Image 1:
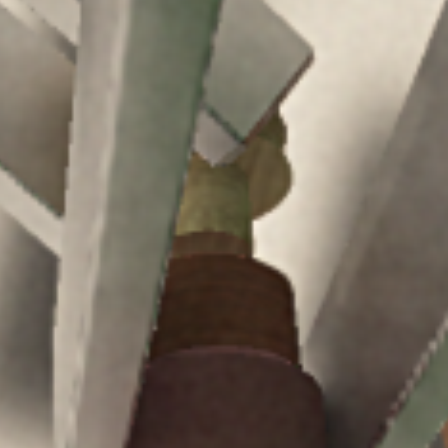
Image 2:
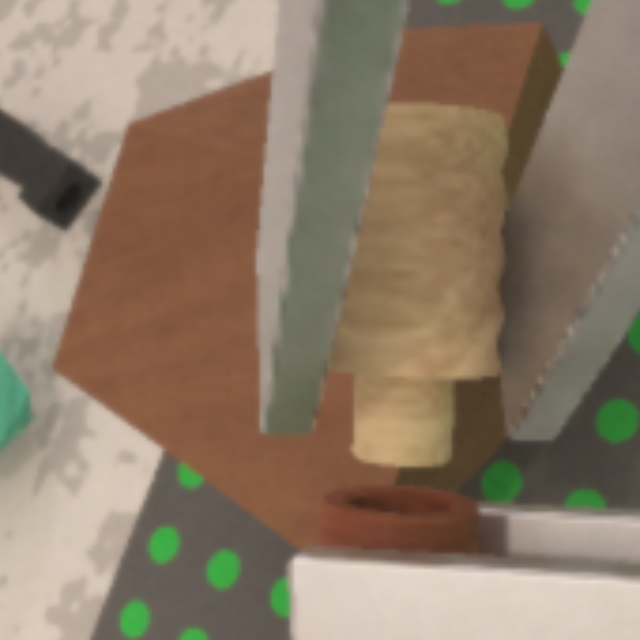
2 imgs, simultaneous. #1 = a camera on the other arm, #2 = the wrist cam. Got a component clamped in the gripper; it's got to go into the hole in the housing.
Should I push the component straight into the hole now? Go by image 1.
Yes. It's lined up and straight, so push it straight in.
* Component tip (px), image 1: (205, 255)
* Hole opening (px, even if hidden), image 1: (209, 293)
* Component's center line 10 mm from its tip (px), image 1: (197, 165)
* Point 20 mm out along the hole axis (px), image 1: (193, 115)
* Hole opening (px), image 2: (399, 500)
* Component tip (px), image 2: (401, 457)
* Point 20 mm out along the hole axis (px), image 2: (407, 274)
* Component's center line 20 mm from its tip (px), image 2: (408, 230)
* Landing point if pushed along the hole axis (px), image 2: (400, 500)
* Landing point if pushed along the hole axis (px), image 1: (208, 293)
